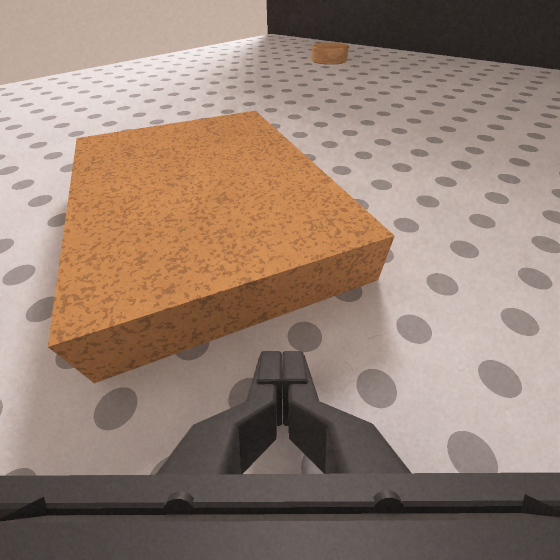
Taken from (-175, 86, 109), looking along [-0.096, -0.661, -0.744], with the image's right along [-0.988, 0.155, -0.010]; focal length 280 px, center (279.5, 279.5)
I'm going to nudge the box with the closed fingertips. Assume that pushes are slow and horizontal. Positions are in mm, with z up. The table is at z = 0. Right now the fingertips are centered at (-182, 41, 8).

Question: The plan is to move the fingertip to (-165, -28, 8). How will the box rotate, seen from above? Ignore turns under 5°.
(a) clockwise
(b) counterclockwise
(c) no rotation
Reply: c

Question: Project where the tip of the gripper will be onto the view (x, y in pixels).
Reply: (230, 252)

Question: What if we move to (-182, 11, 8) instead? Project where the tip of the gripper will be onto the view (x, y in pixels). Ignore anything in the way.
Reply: (271, 306)
